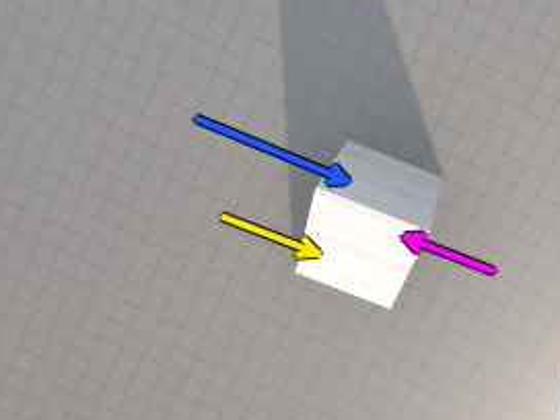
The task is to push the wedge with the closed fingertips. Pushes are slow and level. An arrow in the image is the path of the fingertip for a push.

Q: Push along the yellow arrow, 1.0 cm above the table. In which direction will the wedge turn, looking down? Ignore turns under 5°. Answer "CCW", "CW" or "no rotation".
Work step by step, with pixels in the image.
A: The push goes from (223, 217) to (317, 253).
In the image, it goes mostly right.
The center of mass is at (369, 222). Projected to the push's height, it's at (372, 215).
The push's line passes below the center of mass.
Pushing right, below the center of mass, turns it counterclockwise.
Answer: CCW
